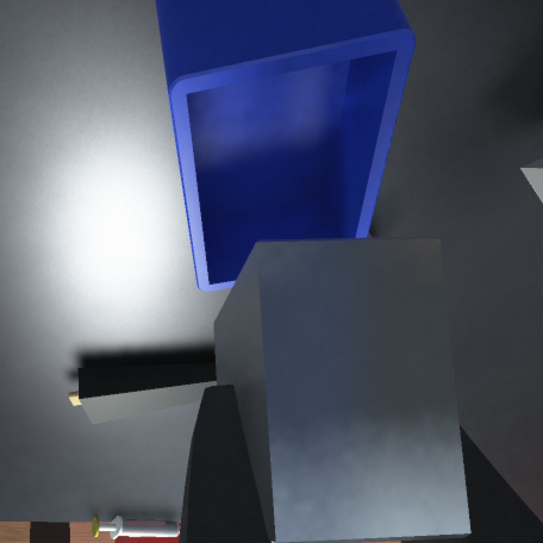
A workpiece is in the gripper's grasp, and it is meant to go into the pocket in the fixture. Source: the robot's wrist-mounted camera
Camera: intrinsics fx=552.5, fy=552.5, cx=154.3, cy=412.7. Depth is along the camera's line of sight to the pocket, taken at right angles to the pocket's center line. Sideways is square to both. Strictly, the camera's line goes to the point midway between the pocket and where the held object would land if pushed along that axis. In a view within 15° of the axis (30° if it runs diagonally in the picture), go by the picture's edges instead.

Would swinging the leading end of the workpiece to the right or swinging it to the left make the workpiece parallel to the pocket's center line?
left
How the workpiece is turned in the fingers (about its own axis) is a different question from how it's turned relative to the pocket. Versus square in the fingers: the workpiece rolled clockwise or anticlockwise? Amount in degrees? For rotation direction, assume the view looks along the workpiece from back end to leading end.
anticlockwise, 1 degree
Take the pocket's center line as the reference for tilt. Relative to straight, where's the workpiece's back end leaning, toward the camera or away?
It's leaning away from the camera.
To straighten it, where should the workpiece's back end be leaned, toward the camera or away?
It should be leaned toward the camera.
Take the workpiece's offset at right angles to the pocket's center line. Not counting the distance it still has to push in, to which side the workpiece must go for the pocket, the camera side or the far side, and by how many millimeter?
To the camera side, 8.1 mm.
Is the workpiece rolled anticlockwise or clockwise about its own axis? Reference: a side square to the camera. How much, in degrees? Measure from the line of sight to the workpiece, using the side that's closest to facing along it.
clockwise, 19 degrees
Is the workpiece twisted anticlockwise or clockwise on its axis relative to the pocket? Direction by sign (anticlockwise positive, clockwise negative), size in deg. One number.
-11
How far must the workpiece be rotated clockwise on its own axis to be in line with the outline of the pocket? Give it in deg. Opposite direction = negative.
-11
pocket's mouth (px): (283, 192)
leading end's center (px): (303, 285)
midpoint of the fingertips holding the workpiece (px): (307, 385)
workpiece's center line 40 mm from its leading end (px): (320, 507)
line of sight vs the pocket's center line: 45 degrees
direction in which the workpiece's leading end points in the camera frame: [-0.04, -0.99, 0.12]
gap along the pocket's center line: 15.4 mm
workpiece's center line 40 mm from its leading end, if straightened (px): (356, 495)
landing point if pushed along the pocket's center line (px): (288, 223)
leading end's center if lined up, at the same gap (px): (299, 257)
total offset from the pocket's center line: 8.1 mm
